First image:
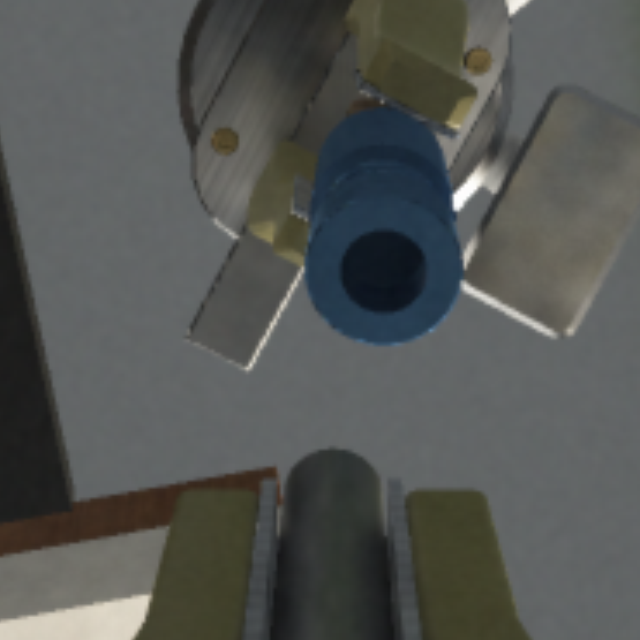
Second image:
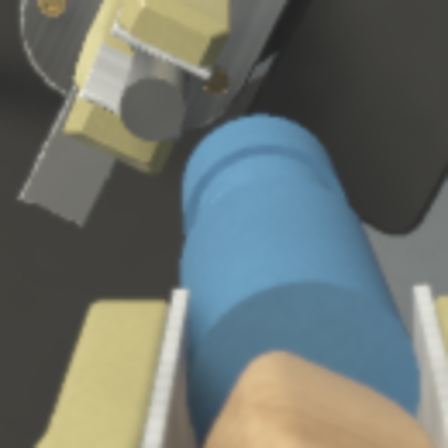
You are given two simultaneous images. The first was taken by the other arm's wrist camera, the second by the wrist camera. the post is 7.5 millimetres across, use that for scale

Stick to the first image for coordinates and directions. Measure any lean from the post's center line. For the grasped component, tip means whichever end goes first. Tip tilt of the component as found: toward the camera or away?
As found, the tip is tilted 2° away from the camera.
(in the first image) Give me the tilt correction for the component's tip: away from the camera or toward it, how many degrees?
Toward the camera, 2°
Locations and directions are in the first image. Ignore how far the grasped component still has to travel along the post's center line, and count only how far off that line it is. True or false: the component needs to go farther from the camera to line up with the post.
True
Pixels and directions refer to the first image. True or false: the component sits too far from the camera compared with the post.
False
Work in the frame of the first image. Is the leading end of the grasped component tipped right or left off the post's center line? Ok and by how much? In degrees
2 degrees left
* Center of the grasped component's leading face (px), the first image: (383, 271)
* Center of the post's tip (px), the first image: (333, 495)
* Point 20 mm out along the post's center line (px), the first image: (333, 401)
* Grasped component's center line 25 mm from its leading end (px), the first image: (382, 203)
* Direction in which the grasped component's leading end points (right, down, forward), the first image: [-0.03, 0.26, -0.96]
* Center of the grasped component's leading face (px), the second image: (259, 189)
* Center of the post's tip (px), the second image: (152, 109)
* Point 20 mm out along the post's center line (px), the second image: (140, 165)
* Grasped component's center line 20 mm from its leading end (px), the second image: (277, 271)
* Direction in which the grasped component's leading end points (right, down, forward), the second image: [-0.07, -0.21, 0.97]
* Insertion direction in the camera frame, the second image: [-0.02, -0.22, 0.98]
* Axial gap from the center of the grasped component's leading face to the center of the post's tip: 25.1 mm
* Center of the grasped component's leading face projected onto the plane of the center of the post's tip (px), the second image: (254, 115)
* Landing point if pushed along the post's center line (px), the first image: (395, 360)
